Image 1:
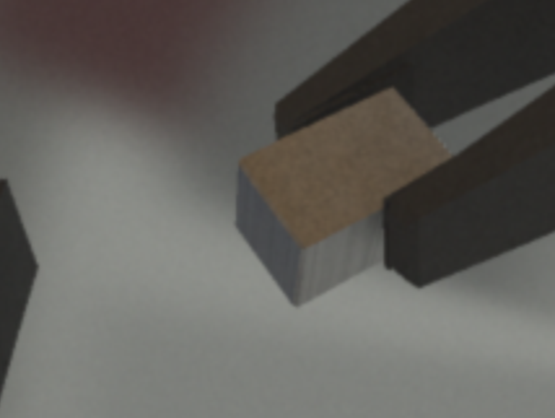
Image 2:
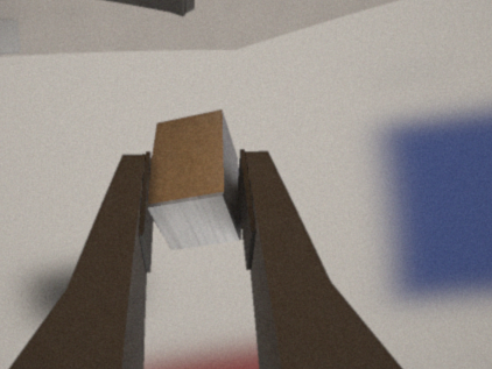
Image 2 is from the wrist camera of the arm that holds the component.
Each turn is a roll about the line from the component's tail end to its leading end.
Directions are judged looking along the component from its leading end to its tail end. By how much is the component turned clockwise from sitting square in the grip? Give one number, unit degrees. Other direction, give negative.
+15
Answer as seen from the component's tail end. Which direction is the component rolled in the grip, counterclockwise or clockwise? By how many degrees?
15 deg counterclockwise
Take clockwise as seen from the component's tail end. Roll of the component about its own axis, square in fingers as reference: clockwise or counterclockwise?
Counterclockwise
